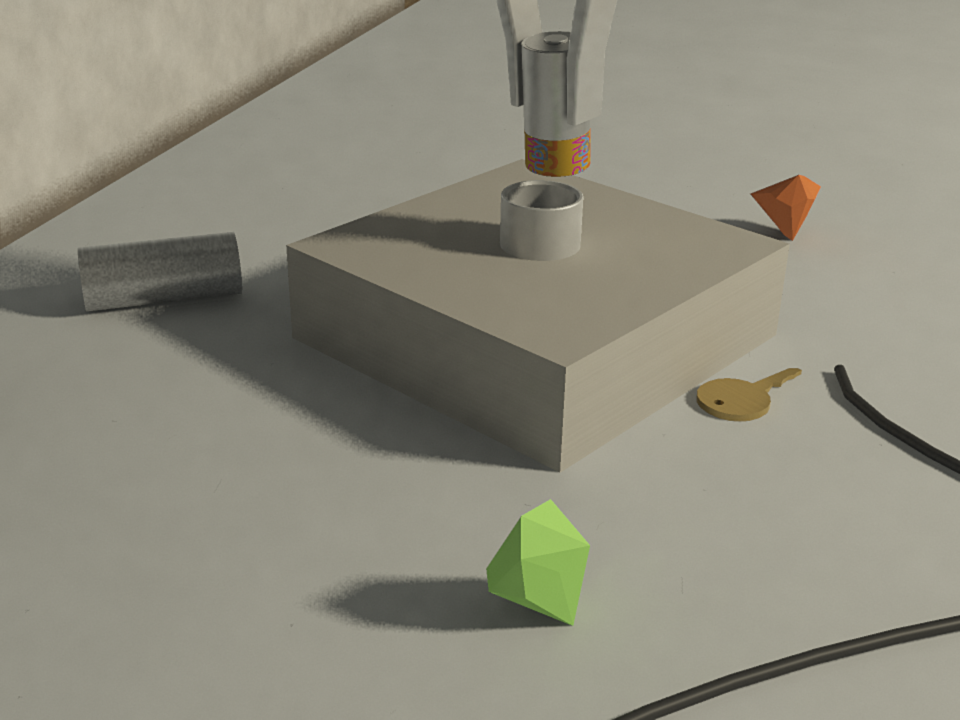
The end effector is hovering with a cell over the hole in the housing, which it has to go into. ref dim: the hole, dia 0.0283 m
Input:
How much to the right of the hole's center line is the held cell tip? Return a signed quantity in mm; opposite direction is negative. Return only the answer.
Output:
+6
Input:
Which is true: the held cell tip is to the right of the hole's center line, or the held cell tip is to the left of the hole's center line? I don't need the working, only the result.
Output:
right
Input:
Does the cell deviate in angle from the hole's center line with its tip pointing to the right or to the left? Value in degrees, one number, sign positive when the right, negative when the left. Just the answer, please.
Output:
+3
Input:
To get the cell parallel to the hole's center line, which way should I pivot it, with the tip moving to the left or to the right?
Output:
left
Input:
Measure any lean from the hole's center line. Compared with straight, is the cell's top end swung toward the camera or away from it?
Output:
The top end is swung toward the camera.
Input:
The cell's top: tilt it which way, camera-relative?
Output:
Away from the camera.
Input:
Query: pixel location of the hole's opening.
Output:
(542, 194)
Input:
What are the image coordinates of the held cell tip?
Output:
(557, 164)
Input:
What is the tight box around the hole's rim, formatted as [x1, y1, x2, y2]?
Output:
[507, 181, 577, 207]
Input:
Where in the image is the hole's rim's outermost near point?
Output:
(541, 207)
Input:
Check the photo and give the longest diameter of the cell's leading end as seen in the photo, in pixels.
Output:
65
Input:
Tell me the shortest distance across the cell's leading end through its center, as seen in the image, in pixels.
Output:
26
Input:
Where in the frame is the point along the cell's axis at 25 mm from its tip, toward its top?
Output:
(556, 104)
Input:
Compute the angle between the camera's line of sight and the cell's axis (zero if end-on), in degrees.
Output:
67
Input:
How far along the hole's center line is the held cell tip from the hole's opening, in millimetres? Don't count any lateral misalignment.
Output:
13 mm
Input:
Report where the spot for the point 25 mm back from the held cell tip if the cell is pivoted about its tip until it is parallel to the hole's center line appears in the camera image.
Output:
(560, 103)
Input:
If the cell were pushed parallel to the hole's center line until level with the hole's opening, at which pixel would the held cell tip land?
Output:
(556, 194)
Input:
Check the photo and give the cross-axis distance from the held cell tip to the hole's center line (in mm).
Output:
6
